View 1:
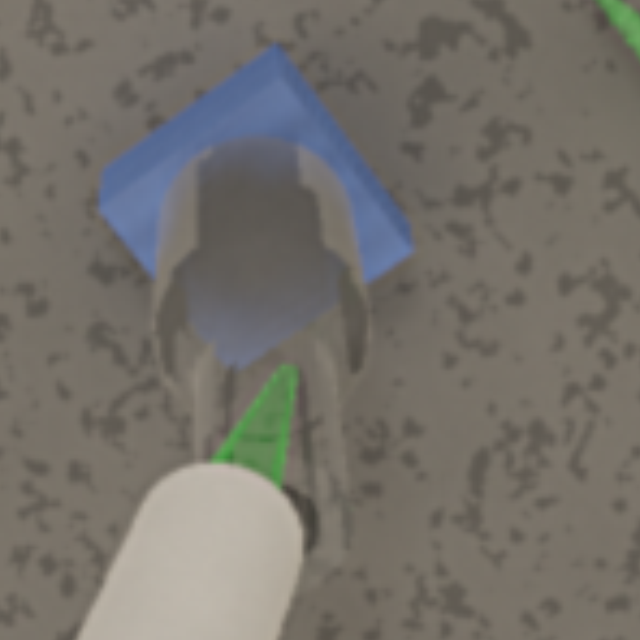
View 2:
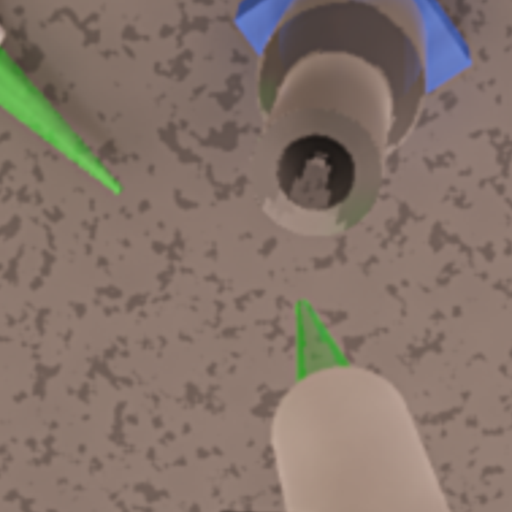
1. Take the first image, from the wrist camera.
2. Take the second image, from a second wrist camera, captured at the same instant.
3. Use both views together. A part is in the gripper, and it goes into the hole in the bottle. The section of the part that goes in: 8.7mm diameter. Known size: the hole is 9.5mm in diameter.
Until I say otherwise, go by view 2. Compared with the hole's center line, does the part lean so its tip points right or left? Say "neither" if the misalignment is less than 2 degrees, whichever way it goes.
Left
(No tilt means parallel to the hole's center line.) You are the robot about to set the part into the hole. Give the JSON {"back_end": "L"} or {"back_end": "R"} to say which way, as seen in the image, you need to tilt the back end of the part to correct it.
{"back_end": "L"}
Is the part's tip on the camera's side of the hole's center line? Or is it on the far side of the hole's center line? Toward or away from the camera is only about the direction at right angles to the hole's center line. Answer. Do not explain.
Far side
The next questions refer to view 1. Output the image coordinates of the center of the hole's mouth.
(273, 527)
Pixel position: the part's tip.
(287, 372)
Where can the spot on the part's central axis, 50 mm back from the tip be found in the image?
(191, 609)
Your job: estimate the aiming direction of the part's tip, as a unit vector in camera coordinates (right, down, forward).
[0.18, -0.43, 0.88]
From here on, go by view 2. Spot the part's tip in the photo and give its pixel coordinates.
(302, 305)
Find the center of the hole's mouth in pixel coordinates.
(316, 172)
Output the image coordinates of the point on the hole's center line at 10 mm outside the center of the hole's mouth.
(309, 195)
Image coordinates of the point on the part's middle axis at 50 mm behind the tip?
(358, 485)
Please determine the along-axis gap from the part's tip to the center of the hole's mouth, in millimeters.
0.3 mm
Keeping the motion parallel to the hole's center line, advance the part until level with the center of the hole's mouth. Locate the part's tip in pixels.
(303, 305)
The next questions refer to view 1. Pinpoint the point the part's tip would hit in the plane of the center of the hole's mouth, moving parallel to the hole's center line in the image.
(287, 371)
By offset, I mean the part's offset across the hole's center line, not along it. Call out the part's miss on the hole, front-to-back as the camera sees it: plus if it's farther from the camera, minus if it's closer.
-16.9 mm
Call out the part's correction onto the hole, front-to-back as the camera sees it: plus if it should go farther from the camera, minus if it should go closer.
+16.9 mm
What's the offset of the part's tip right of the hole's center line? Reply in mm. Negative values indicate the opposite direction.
2.5
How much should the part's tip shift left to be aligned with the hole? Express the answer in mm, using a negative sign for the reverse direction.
2.5
